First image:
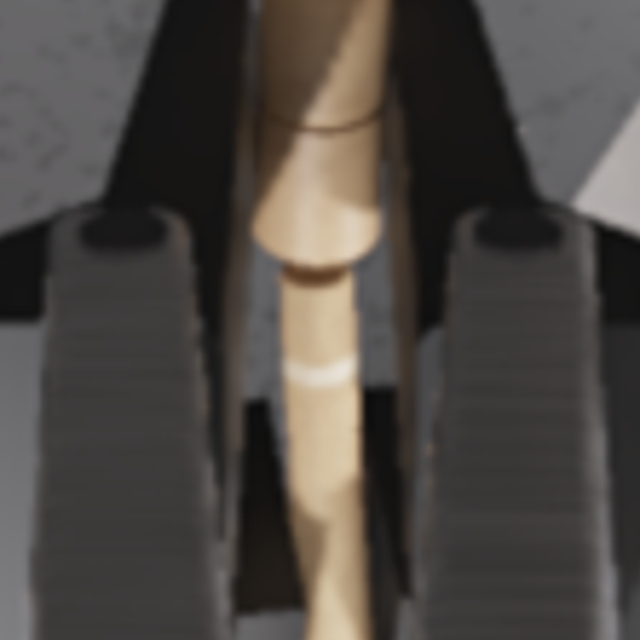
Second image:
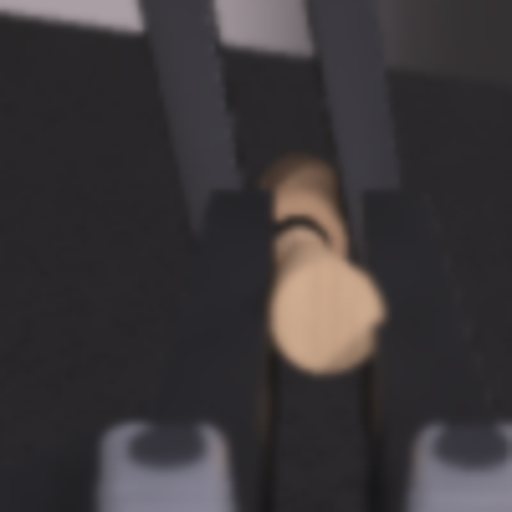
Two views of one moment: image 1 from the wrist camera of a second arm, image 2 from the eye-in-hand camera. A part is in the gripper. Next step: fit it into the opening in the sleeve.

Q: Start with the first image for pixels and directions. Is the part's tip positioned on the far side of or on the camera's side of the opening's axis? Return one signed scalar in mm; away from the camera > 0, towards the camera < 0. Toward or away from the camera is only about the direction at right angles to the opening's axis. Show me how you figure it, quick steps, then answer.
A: Tip at (316, 270), opening at (315, 223)
Gap along the axis ≈ 4.2 mm
Pushed straight in, it lands at (317, 223)
Its miss has a component of 0.6 px towards the camera
Scale that way ≈ 8.73 px/mm
Offset = 0.6 / 8.73 = 0.1 mm
So: -0.1

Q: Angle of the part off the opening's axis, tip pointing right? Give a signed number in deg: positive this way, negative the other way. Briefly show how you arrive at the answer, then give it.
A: Tip at (316, 270)
30 mm back along its center line: (330, 611)
If it were straight, that would be at (303, 578)
The difference has a component of 28.3 px right
At about 12.85 px/mm, that's 28.3 / 12.85 = 2.2 mm
Its back end leans asin(2.2 / 30) = 4° that way, so its tip points left
So: -4

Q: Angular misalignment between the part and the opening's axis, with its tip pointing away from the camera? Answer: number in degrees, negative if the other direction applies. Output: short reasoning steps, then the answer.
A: Tip at (316, 270)
30 mm back along its center line: (330, 611)
If it were straight, that would be at (303, 578)
The difference has a component of 34.6 px towards the camera
At about 10.11 px/mm, that's 34.6 / 10.11 = 3.4 mm
Its back end leans asin(3.4 / 30) = 7° that way, so its tip points away from the camera
So: +7
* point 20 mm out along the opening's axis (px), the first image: (306, 437)
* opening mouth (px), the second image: (297, 247)
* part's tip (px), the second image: (299, 256)
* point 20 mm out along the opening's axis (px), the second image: (295, 296)
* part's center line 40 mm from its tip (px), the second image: (320, 302)
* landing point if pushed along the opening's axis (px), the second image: (299, 246)
